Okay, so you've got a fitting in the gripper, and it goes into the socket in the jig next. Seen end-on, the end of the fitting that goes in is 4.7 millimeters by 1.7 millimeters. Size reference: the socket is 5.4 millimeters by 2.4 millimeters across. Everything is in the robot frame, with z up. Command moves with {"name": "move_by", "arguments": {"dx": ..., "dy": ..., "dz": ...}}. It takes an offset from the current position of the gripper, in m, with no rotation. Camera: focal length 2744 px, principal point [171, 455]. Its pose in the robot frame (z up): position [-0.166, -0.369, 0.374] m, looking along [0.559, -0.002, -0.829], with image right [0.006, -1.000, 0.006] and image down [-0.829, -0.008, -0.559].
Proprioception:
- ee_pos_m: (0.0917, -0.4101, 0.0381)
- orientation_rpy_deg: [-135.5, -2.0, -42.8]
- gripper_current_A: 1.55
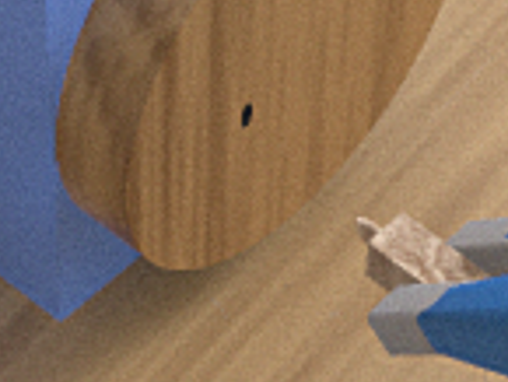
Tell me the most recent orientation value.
[-135.5, -2.0, -42.8]
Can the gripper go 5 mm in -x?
{"name": "move_by", "arguments": {"dx": -0.0050, "dy": 0.0000, "dz": 0.0000}}
